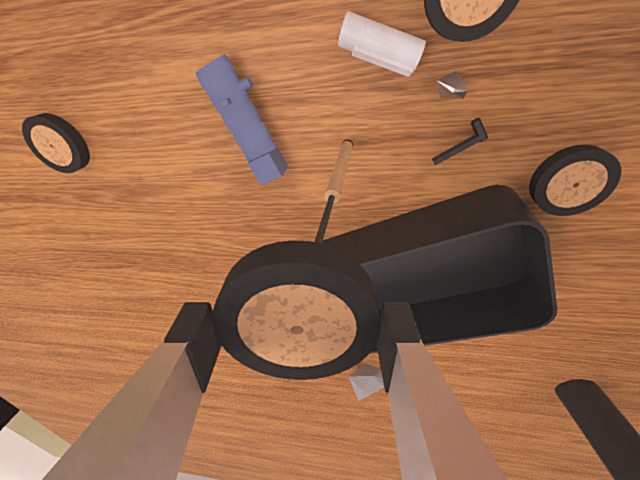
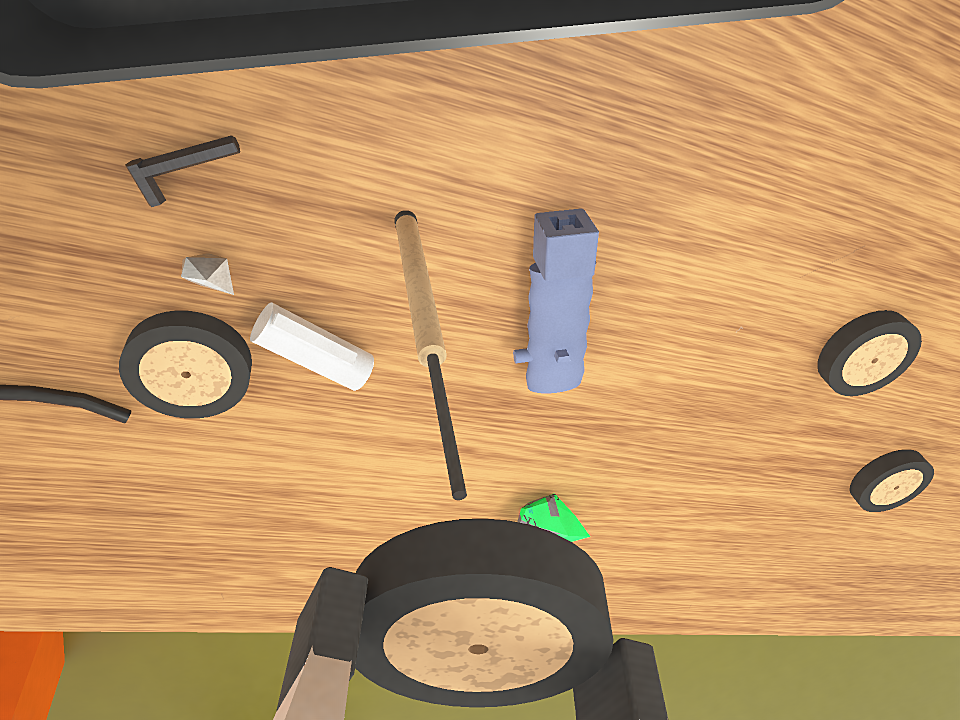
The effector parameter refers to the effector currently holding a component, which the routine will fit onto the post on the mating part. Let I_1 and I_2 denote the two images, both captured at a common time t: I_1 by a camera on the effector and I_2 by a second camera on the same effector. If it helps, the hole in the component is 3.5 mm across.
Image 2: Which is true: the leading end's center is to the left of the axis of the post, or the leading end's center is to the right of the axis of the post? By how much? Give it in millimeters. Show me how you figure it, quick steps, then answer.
Leading end at (478, 592), post at (459, 495)
Gap along the axis ≈ 22.8 mm
Pushed straight on, it lands at (459, 496)
Its miss has a component of 0.3 px to the left
Scale that way ≈ 4.76 px/mm
Offset = 0.3 / 4.76 = 0.1 mm
=> Left, 0.1 mm
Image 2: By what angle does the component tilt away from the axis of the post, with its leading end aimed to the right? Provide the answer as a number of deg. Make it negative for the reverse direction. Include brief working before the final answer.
Leading end at (478, 592)
10 mm back along its center line: (478, 646)
If it were straight, that would be at (488, 645)
The difference has a component of 10.3 px to the left
At about 5.84 px/mm, that's 10.3 / 5.84 = 1.8 mm
Its back end leans asin(1.8 / 10) = 10° that way, so its leading end points to the right
=> 10
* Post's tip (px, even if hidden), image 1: (313, 256)
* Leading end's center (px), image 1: (299, 303)
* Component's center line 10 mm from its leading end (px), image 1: (297, 328)
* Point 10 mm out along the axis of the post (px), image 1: (308, 275)
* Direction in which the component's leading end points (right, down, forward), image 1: [0.00, -0.54, 0.84]
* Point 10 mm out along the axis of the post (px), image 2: (467, 534)
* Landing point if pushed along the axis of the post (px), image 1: (313, 256)
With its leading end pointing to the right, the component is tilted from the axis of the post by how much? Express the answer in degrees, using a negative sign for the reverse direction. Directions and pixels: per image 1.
-8
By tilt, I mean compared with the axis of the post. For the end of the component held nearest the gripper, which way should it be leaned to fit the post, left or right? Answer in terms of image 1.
left
